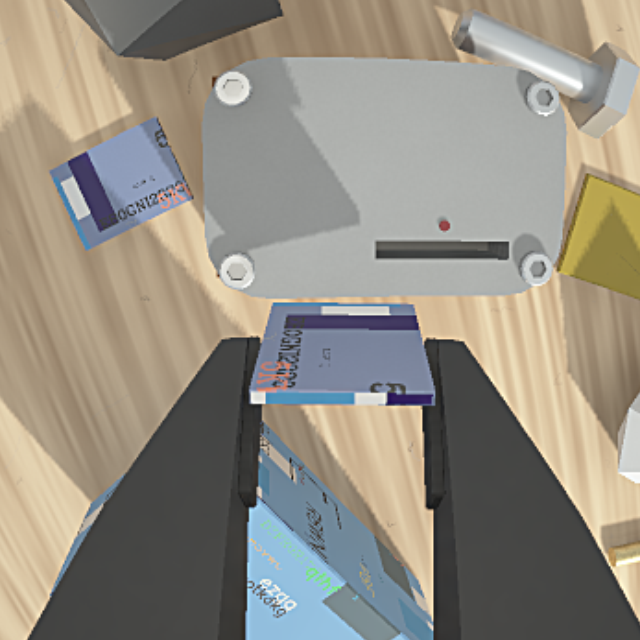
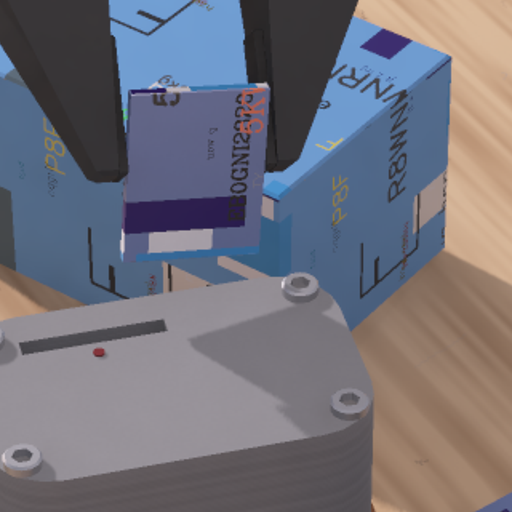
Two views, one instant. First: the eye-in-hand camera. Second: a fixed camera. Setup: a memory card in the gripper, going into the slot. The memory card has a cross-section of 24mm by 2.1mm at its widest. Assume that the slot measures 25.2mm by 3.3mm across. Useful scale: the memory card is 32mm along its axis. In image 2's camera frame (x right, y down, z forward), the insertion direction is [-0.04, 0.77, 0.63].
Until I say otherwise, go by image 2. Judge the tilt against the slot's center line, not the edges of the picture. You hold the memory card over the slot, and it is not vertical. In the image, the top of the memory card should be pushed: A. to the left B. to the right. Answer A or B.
A

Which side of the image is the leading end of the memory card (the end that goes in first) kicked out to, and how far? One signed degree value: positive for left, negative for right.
4°

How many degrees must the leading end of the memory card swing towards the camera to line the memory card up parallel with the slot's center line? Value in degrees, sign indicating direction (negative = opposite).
-10

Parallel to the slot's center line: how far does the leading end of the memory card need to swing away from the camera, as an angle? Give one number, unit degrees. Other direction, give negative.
+10

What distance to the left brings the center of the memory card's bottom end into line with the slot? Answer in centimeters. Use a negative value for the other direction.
+1.69

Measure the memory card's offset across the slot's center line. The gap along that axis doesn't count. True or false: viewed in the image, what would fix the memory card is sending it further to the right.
False

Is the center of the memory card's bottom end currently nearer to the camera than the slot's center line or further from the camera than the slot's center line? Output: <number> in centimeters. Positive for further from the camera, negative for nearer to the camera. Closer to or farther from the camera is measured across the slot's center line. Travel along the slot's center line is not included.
+1.28
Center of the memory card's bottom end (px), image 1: (342, 308)
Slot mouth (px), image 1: (443, 250)
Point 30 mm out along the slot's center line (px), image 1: (496, 278)
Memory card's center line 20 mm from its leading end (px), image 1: (342, 358)
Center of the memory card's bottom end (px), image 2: (189, 256)
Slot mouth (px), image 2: (93, 336)
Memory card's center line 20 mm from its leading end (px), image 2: (195, 152)
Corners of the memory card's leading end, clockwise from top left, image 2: (120, 257), (255, 248), (258, 254), (123, 263)
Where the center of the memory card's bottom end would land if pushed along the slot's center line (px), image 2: (190, 286)
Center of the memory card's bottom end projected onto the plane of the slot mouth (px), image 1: (339, 300)

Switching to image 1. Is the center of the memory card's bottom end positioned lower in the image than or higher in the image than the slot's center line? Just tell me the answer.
Lower

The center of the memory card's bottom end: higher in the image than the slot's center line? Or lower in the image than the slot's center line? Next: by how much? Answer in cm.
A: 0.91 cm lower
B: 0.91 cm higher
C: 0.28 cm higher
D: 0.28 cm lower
A
